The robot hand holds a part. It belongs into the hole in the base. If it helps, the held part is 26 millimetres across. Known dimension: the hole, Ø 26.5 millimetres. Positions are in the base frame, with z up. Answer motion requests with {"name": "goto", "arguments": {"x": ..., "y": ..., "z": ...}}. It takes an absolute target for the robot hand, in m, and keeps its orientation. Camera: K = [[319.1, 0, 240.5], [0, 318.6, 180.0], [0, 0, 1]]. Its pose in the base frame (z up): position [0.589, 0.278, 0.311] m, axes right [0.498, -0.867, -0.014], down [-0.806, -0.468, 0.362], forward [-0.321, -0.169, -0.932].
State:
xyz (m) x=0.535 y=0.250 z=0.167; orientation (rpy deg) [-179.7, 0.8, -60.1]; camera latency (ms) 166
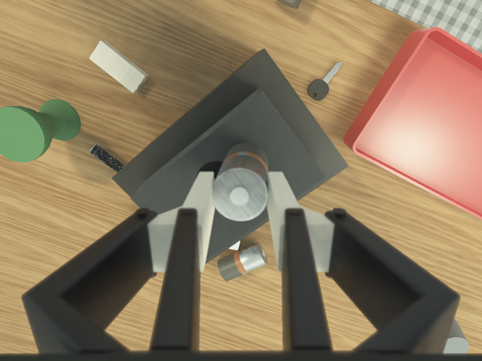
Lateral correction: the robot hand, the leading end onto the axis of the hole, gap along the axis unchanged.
{"name": "goto", "arguments": {"x": 0.516, "y": 0.260, "z": 0.167}}
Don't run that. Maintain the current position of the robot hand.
{"name": "goto", "arguments": {"x": 0.535, "y": 0.250, "z": 0.167}}
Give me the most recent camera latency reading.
166 ms
